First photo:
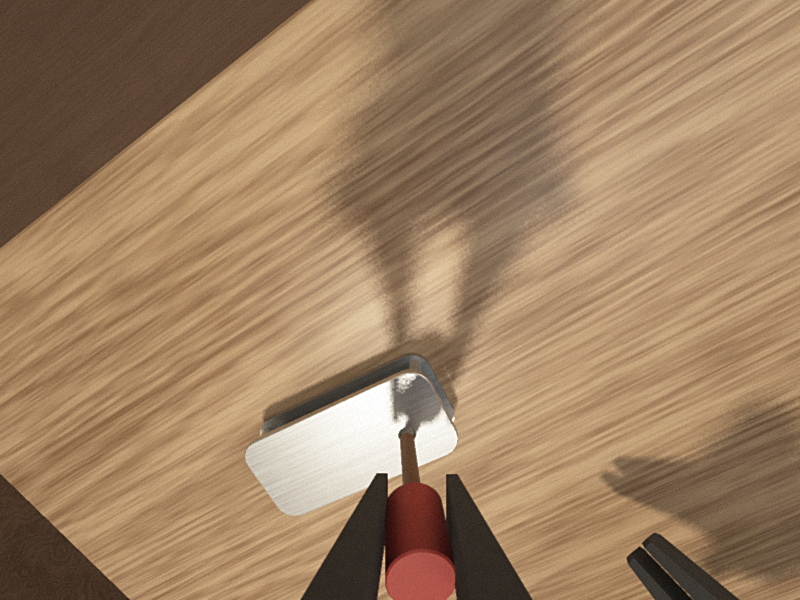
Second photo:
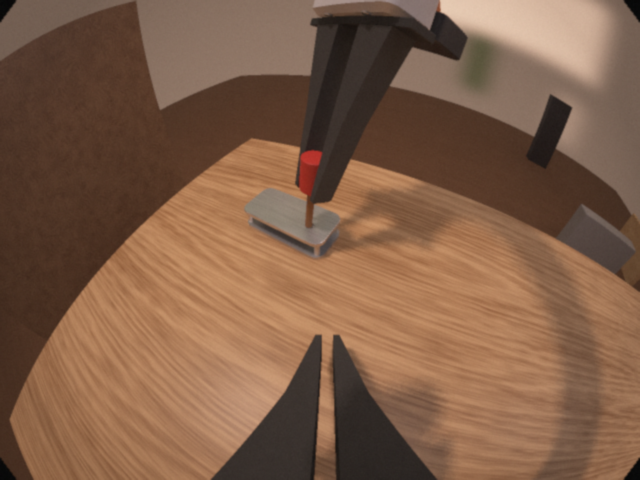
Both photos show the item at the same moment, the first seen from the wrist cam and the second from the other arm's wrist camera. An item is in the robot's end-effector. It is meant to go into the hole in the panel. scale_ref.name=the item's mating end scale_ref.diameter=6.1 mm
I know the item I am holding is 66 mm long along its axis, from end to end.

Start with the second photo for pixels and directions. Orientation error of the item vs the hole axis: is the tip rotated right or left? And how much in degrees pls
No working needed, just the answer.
left, 5.5 degrees
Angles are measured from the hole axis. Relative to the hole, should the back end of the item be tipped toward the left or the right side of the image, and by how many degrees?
Toward the left side, 5.5 degrees
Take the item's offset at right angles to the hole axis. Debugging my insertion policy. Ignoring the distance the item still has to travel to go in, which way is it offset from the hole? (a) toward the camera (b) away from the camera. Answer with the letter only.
a
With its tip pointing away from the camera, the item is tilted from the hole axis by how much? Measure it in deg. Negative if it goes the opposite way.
2.3
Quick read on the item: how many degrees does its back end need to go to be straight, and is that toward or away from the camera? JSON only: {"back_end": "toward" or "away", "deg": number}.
{"back_end": "away", "deg": 2.3}
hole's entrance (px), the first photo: (406, 435)
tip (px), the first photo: (407, 439)
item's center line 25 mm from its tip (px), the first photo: (410, 478)
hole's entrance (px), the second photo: (309, 225)
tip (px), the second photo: (308, 225)
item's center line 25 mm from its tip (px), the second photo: (310, 202)
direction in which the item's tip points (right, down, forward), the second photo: [-0.09, 0.63, 0.78]
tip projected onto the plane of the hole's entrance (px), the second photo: (308, 226)
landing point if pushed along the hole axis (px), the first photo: (407, 438)
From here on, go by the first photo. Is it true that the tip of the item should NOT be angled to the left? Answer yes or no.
yes
